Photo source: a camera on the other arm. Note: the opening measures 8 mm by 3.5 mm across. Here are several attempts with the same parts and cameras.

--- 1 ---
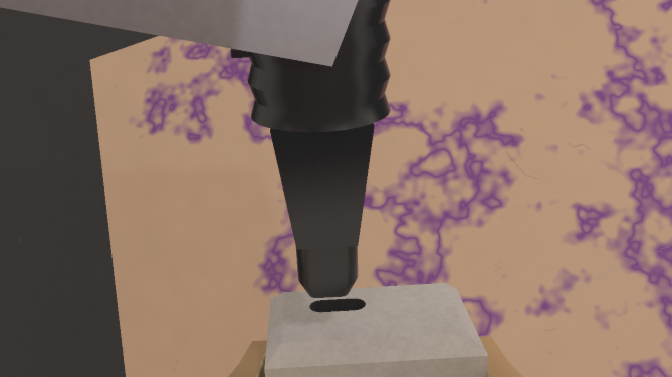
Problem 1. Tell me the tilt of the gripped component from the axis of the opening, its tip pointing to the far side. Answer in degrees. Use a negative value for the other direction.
7
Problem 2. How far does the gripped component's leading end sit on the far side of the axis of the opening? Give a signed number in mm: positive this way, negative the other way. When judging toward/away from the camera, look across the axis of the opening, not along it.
-6.1
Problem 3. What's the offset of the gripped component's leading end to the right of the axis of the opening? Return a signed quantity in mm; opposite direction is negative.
-1.1
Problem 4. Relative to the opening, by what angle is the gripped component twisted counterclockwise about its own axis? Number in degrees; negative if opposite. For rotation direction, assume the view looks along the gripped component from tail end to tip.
0
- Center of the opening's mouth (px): (337, 304)
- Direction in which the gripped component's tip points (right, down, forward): [0.04, 0.90, 0.43]

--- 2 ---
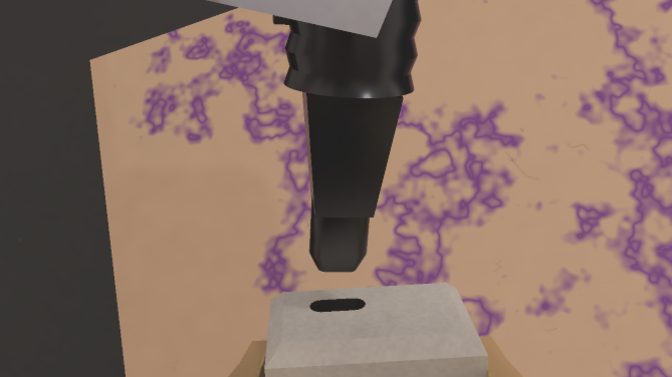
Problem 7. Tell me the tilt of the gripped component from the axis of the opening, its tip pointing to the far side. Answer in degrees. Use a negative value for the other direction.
2
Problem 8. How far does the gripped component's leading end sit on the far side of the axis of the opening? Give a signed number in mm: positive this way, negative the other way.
-2.8
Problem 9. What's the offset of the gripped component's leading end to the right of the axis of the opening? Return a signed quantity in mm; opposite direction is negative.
0.1
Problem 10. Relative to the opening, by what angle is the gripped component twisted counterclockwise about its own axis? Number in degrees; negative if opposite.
3
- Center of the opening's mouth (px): (337, 304)
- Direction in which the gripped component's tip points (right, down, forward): [-0.05, 0.94, 0.34]

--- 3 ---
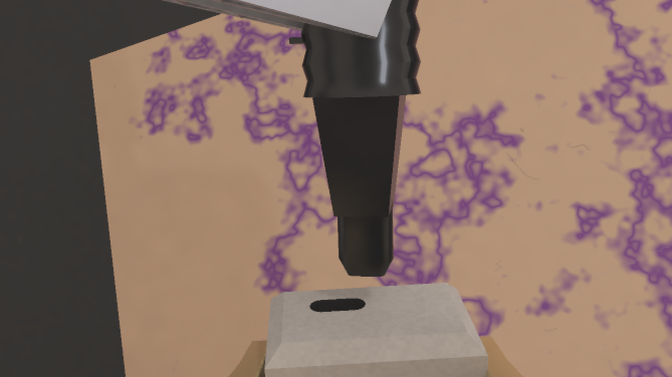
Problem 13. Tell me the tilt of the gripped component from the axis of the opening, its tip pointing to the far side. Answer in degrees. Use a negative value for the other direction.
-9
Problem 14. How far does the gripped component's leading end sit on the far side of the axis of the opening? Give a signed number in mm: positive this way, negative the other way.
0.5
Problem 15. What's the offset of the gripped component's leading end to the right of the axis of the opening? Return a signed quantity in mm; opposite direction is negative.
4.2
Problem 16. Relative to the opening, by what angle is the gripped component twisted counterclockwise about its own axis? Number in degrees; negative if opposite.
-13
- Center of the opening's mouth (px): (337, 304)
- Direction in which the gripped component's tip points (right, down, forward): [0.03, 0.99, 0.15]

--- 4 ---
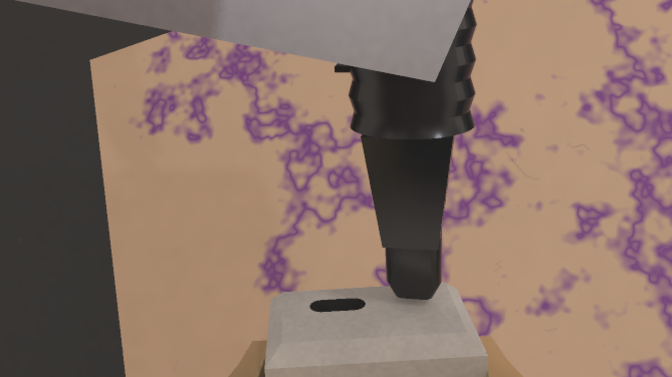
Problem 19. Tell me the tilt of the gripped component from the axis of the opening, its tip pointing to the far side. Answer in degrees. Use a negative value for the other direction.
2
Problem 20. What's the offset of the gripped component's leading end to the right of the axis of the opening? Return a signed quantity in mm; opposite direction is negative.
10.9
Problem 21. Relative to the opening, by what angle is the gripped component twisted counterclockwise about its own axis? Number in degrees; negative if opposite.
-16
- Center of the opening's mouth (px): (337, 304)
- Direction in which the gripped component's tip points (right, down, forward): [0.06, 0.94, 0.34]

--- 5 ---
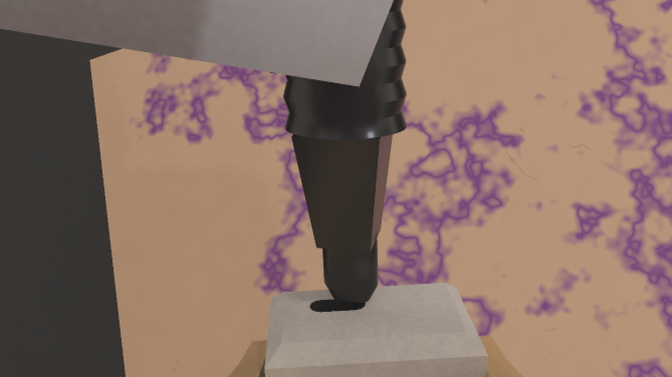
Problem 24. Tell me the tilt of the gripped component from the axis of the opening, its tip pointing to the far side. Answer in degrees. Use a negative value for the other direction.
0
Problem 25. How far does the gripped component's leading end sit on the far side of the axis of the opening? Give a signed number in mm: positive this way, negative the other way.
0.0
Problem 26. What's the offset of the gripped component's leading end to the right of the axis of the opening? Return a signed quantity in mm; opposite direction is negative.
2.0
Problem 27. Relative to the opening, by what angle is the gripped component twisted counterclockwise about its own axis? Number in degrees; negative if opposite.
-17
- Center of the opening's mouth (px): (337, 304)
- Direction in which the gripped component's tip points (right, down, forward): [0.04, 0.95, 0.32]

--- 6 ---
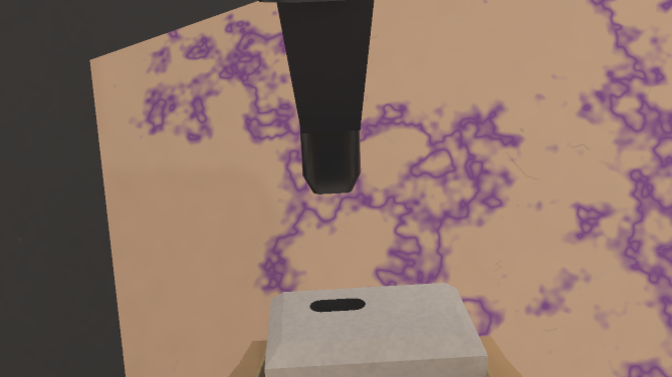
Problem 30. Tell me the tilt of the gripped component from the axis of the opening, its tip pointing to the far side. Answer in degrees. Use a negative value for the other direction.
0
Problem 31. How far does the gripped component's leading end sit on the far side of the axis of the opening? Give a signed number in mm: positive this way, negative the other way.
0.0
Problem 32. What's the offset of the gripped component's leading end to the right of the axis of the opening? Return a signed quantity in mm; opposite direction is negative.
0.0
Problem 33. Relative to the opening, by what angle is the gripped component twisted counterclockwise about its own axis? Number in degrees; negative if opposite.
0
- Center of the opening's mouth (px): (337, 304)
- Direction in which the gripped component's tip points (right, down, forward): [0.04, 0.95, 0.31]

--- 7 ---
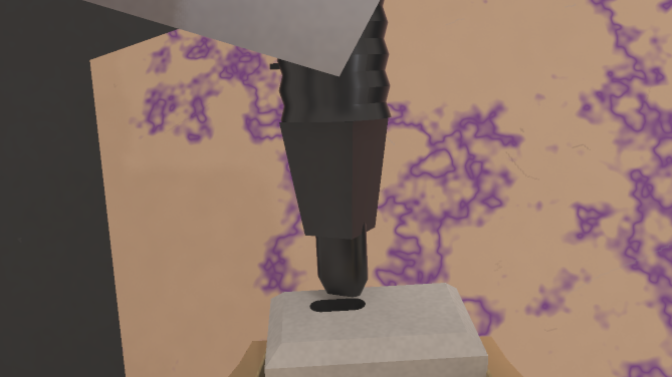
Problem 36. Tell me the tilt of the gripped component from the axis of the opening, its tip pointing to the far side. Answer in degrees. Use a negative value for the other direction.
-10
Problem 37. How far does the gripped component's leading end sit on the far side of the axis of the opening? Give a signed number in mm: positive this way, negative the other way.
1.2
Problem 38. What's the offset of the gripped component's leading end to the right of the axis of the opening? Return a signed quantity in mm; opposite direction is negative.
0.9
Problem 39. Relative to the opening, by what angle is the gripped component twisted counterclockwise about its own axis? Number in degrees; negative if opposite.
-31
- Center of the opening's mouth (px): (337, 304)
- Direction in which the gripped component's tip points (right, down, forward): [0.05, 0.99, 0.15]

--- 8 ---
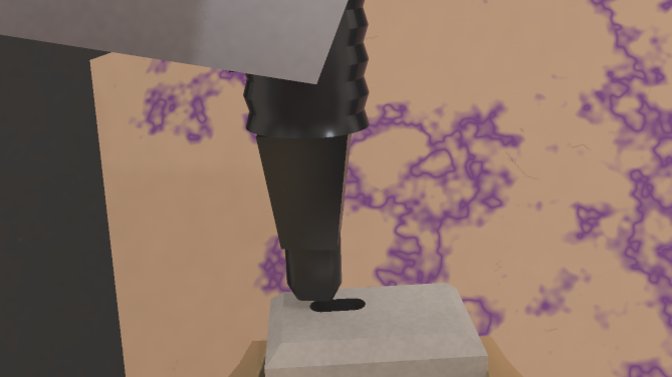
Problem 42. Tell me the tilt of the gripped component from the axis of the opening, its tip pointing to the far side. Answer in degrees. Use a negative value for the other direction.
1
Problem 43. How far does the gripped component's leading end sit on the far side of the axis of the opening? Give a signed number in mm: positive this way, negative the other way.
-0.5
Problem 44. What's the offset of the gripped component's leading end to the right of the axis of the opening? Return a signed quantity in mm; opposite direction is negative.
-3.2
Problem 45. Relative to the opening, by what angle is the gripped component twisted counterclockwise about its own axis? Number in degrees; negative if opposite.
-8
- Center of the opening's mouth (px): (337, 304)
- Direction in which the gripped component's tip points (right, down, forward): [0.03, 0.94, 0.33]
